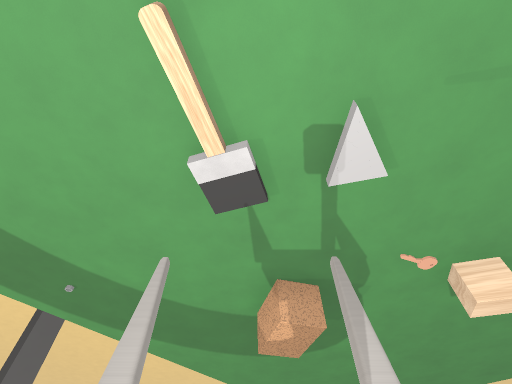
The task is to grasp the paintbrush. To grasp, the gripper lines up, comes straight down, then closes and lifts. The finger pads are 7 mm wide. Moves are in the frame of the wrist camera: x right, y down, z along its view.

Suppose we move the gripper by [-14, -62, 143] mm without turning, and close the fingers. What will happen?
A finger hits the paintbrush on the way in.
